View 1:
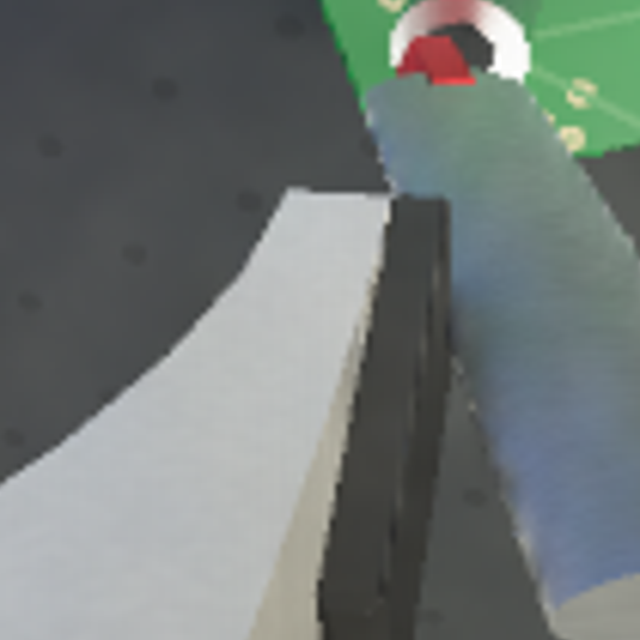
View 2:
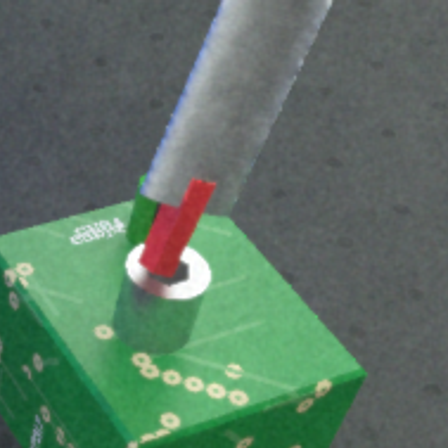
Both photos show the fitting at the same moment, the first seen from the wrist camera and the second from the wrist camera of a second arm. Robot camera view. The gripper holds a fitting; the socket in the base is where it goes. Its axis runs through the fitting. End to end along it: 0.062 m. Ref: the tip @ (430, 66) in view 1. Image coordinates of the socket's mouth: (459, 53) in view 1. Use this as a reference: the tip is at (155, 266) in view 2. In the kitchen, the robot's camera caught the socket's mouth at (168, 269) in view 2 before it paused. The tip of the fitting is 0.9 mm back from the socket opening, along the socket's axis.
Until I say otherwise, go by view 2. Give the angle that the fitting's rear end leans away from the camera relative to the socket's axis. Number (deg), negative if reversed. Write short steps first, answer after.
If it were straight, the fitting would be seen about 50° from end-on
It's seen about 71° from end-on
Its rear end leans 71 - 50 = 21° further from the camera, so its tip points nearer to the camera
So: 21
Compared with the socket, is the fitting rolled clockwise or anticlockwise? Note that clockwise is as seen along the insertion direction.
clockwise
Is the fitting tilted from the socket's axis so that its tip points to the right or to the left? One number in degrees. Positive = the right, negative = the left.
-8
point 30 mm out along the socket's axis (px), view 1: (378, 363)
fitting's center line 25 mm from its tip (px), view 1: (500, 203)
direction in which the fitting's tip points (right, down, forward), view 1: [-0.19, -0.39, 0.90]
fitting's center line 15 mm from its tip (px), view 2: (222, 120)
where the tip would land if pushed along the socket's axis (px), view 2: (153, 273)
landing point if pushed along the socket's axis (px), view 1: (432, 58)
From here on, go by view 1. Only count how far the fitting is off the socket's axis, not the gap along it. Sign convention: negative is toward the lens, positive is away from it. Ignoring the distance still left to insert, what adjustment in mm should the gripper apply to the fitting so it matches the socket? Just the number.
-0.9
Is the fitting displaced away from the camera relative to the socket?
Yes
